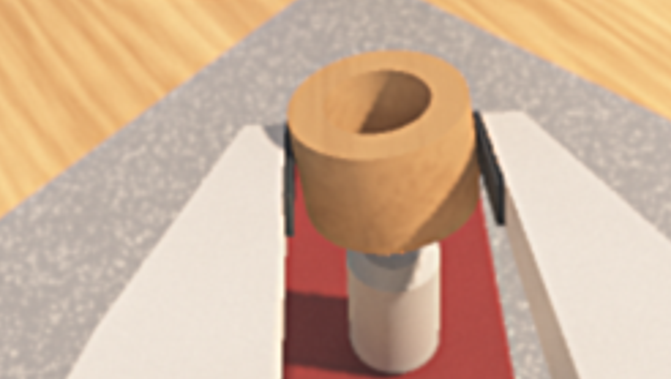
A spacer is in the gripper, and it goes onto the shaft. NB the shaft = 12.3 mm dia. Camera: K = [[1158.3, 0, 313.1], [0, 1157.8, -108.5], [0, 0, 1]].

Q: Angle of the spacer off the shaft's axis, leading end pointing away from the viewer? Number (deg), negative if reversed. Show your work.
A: If it were straight, the spacer would be seen about 42° from end-on
It's seen about 51° from end-on
Its top leans 51 - 42 = 9° away from the viewer, so its leading end points toward the viewer
Final answer: -9
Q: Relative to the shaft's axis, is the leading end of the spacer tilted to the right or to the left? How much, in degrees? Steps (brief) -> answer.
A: Leading end at [392, 193]
10 mm back along its center line: [381, 128]
If it were straight, that would be at [391, 136]
The difference has a component of 9.8 px to the left
At about 8.29 px/mm, that's 9.8 / 8.29 = 1.2 mm
Its top leans asin(1.2 / 10) = 7° that way, so its leading end points to the right
Final answer: 7° right
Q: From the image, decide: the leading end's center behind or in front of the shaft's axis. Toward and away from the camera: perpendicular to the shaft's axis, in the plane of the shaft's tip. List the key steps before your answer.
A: Leading end at [392, 193], shaft at [392, 243]
Gap along the axis ≈ 11.1 mm
Pushed straight on, it lands at [393, 252]
Its miss has a component of 9.1 px toward the viewer
Scale that way ≈ 6.19 px/mm
Offset = 9.1 / 6.19 = 1.5 mm
Final answer: In front
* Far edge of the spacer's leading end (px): [393, 139]
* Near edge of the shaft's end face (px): [393, 269]
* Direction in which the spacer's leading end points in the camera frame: [0.16, 0.90, 0.41]
